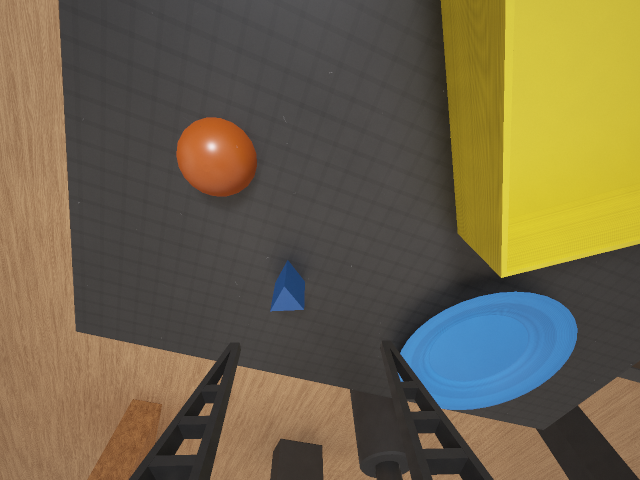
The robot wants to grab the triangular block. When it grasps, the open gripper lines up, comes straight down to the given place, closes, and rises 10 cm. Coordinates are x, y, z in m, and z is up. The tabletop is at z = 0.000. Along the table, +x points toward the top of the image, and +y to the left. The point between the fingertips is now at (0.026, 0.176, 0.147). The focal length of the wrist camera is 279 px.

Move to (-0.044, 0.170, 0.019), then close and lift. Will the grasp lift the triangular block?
No

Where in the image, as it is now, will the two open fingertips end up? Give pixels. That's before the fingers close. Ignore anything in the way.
(285, 287) and (350, 286)

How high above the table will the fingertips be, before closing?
0.019 m
